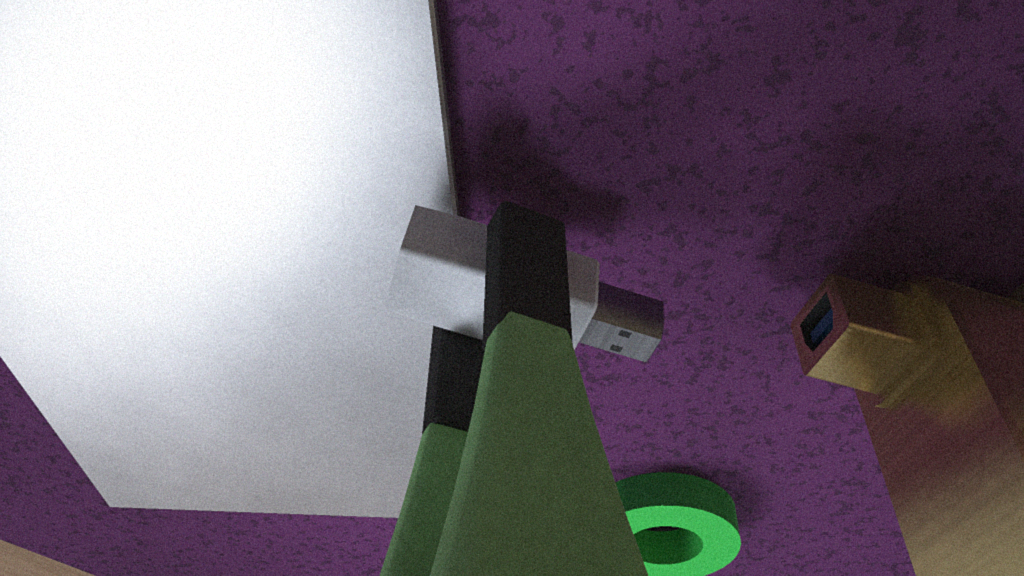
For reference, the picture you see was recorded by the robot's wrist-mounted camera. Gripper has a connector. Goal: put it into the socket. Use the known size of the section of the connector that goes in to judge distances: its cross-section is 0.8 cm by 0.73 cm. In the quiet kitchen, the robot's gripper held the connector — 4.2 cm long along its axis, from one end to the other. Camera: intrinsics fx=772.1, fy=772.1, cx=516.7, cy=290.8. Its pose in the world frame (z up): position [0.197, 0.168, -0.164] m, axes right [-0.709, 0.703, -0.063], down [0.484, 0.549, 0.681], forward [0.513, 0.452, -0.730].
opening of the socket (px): (817, 324)
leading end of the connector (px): (654, 334)
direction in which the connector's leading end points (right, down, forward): [0.95, 0.29, 0.12]
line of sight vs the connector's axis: 72°
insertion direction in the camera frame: [0.96, 0.25, 0.15]
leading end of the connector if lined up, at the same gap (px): (667, 283)
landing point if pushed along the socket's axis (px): (805, 373)

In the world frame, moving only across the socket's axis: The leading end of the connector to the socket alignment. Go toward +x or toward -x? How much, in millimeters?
-x, 5.4 mm

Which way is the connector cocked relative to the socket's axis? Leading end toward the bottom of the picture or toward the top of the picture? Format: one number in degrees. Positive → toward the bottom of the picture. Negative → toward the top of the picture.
2

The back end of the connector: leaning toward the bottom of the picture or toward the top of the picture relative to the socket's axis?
up

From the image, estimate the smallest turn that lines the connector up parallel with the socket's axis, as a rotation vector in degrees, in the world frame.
[-2, -1, 0]

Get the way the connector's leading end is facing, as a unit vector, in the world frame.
[-0.47, 0.88, 0.05]
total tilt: 3°
